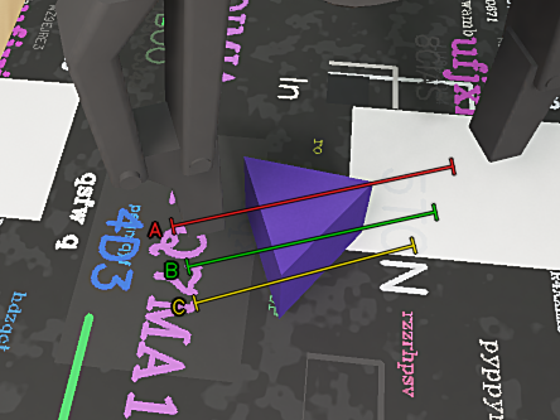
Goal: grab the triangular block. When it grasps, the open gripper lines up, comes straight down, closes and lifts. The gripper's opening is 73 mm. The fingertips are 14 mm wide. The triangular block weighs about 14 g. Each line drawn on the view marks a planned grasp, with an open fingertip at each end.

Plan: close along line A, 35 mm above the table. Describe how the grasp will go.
The fingers miss it, and close on air.
